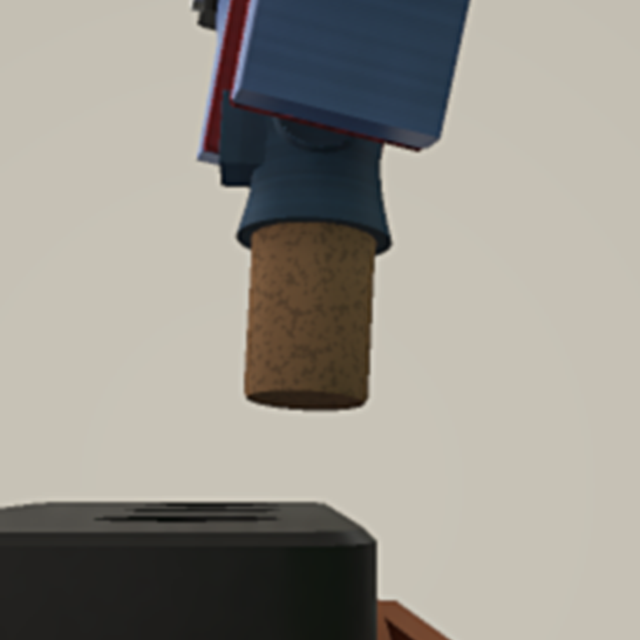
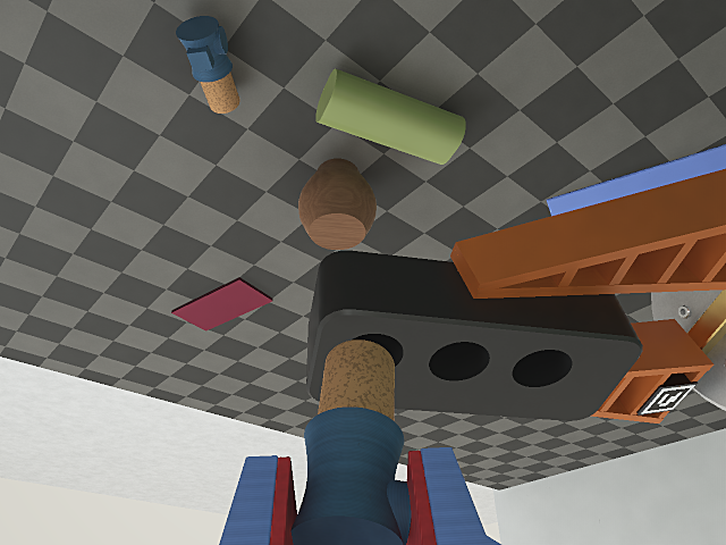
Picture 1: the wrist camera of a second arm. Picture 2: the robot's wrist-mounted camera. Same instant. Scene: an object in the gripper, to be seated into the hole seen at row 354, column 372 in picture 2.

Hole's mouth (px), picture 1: [212, 504]
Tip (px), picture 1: [305, 401]
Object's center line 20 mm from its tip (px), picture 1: [313, 239]
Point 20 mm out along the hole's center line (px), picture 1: [212, 332]
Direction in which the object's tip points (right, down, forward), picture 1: [-0.05, 0.99, -0.11]
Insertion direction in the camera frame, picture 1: [0.00, 1.00, 0.01]
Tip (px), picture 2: [360, 363]
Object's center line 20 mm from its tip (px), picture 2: [353, 440]
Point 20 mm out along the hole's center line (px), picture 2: [378, 424]
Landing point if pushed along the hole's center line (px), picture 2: [357, 322]
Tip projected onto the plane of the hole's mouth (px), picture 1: [305, 503]

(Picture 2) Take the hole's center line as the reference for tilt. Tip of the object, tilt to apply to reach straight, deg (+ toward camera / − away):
5°

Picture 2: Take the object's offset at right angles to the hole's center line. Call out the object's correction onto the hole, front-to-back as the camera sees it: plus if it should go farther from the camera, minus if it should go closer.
+12.0 mm

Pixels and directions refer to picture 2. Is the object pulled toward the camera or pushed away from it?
pulled

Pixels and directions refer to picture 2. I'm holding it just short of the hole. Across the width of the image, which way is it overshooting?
To the left.

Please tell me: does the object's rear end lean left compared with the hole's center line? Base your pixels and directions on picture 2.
Yes

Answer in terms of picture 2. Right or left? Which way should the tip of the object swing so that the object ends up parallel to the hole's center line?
Left

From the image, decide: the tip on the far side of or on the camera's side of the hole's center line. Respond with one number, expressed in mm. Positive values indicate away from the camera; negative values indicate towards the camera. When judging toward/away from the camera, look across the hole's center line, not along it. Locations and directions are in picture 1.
5.7

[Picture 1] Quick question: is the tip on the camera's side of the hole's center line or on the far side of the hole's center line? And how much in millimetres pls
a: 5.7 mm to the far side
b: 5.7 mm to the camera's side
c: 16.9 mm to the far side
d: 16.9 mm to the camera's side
a
